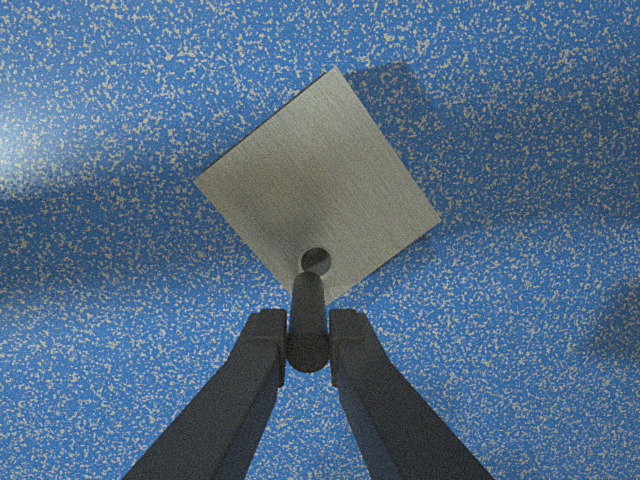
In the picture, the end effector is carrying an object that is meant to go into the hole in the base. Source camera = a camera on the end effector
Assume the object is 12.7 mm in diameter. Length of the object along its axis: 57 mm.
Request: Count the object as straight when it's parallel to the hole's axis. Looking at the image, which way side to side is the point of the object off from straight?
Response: Right

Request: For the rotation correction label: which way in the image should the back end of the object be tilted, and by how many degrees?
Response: Right, 4°

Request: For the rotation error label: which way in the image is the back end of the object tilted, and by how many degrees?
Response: Left, 4°

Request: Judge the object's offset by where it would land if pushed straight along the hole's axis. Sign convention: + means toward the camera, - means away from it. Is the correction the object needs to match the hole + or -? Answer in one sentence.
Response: The correction is +.

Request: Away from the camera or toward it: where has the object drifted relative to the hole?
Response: Away from it

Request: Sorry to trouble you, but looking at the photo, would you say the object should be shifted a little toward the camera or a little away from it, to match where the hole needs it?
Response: toward

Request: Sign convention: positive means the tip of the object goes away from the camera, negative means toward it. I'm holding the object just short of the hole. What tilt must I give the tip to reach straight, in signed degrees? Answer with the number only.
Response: -4

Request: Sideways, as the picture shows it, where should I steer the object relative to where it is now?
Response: Further right
